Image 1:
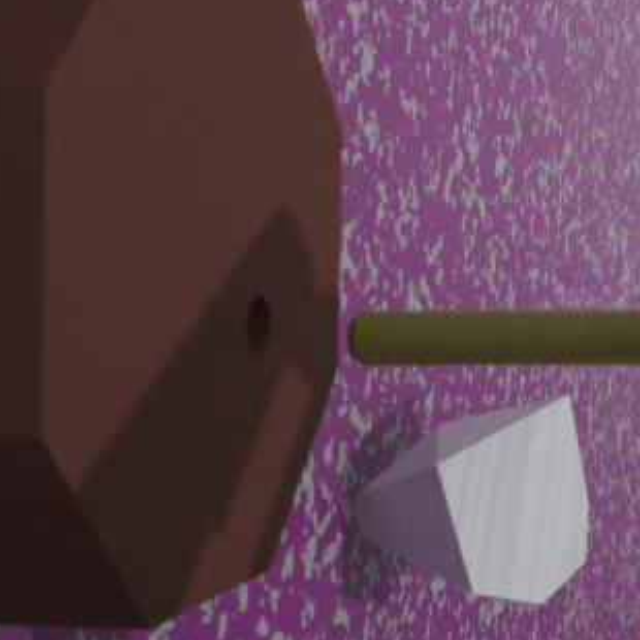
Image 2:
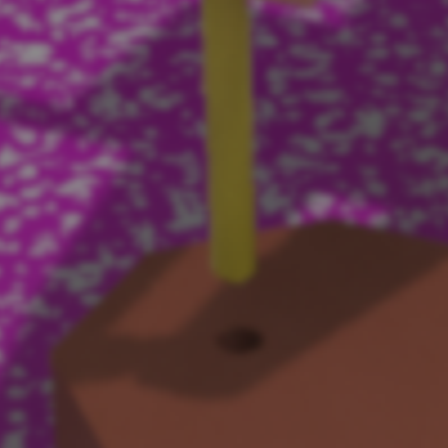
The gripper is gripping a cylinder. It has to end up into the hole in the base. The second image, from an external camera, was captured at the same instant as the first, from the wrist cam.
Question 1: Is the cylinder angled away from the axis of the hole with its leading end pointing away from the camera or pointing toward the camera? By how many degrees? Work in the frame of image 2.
Away, 2.1°

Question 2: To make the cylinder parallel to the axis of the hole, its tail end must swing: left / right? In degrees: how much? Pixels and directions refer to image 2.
Right, 1.1°

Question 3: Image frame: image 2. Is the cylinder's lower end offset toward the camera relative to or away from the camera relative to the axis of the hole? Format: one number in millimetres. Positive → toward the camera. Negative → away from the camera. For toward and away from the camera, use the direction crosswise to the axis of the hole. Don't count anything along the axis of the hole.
-1
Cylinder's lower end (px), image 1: x=352, y=338
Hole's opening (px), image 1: x=259, y=325
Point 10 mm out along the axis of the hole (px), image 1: x=372, y=328
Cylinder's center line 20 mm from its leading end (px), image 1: x=582, y=337
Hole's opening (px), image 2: x=239, y=340
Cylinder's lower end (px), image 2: x=234, y=274
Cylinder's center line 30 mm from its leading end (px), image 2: x=226, y=29
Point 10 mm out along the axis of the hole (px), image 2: x=239, y=263
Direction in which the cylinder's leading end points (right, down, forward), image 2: [-0.01, 0.84, 0.54]
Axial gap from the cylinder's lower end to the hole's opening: 8 mm
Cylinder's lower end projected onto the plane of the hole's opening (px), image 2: x=234, y=337
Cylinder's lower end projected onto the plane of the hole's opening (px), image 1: x=259, y=335

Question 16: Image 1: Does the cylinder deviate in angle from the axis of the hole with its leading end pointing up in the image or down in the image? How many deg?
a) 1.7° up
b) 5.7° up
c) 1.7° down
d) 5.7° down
c

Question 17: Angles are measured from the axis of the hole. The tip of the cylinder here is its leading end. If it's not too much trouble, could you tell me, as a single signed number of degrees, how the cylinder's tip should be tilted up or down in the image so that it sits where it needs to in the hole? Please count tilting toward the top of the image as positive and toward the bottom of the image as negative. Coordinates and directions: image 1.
+1.7°
